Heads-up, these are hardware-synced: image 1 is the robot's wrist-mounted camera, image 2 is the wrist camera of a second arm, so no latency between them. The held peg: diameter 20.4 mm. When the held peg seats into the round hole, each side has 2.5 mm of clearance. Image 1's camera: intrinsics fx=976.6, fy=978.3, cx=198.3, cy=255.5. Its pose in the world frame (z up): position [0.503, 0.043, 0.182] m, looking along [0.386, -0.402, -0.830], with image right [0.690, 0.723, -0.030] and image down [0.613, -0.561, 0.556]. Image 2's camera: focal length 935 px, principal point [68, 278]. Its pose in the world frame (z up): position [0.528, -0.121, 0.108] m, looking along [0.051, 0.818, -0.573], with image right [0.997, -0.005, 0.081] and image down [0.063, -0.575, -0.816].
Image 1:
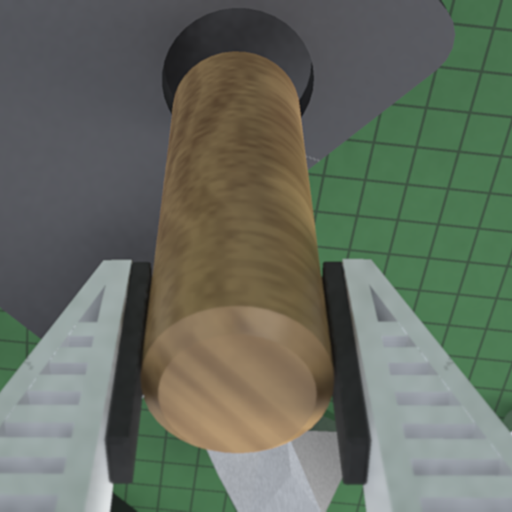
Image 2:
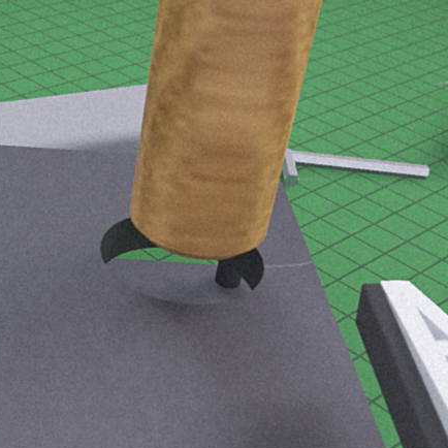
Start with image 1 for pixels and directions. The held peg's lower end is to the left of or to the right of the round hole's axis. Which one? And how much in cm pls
0.03 cm left
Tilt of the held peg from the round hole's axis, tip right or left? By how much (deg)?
0 degrees
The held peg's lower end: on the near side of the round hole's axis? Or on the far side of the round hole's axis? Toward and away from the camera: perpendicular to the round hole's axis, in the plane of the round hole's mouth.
Far side
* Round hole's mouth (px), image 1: [237, 81]
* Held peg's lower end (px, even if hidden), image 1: [236, 106]
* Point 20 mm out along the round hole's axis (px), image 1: [238, 136]
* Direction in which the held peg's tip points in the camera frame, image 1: [0.03, -0.56, 0.83]
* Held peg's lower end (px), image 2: [195, 229]
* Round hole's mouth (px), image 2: [181, 255]
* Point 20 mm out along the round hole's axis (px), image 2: [203, 138]
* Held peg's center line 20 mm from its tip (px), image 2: [219, 106]
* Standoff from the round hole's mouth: 0.56 cm
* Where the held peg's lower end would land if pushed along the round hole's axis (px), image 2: [190, 260]
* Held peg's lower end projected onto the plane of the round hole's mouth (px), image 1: [235, 91]
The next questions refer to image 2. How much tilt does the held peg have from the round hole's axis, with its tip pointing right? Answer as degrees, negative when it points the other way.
0
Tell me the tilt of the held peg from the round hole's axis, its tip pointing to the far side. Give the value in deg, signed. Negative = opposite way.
0
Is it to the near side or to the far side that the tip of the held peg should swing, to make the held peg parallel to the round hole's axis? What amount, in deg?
0 degrees
